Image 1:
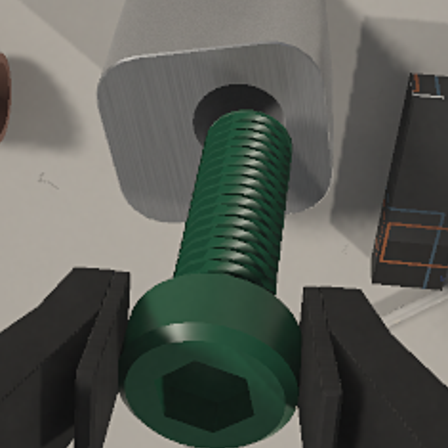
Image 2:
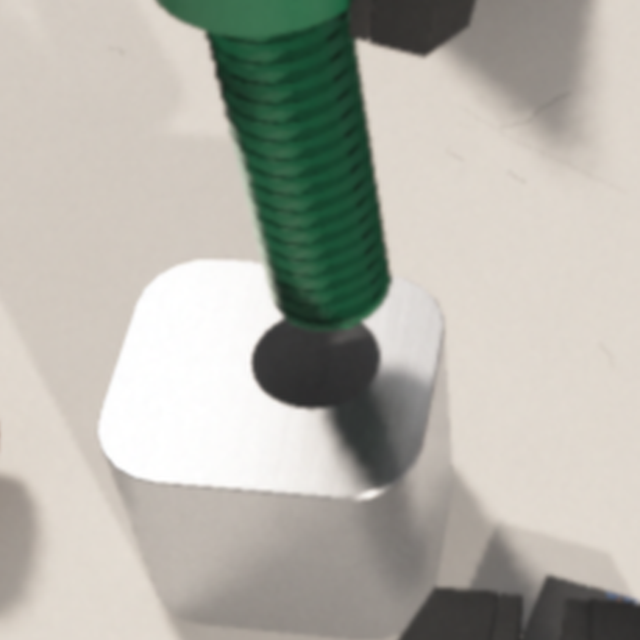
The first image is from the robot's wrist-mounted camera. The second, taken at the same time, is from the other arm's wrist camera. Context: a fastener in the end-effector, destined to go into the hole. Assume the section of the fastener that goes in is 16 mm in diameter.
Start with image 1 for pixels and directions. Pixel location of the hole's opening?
(239, 124)
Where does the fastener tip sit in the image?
(248, 145)
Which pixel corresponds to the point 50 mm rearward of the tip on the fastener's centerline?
(212, 350)
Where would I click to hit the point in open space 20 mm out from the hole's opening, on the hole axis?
(231, 189)
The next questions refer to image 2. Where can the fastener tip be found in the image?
(331, 288)
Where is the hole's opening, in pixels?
(315, 358)
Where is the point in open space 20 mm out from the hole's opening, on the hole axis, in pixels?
(297, 250)
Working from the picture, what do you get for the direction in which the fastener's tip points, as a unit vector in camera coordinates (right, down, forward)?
[0.05, 0.55, 0.84]
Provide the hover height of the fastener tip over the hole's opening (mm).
11 mm
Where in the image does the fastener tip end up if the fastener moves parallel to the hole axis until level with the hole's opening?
(339, 346)
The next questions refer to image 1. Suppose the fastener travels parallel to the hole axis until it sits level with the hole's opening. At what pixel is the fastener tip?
(252, 111)
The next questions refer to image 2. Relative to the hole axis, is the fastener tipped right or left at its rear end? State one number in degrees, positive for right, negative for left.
-2
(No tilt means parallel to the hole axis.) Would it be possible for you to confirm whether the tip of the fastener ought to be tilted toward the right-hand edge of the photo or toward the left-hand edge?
It ought to be tilted toward the left-hand edge.
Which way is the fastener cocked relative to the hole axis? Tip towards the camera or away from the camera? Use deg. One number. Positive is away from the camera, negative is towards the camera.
-1
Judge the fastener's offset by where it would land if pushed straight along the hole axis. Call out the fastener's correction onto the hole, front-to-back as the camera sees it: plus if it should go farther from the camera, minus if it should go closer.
-2 mm
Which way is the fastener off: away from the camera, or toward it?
away
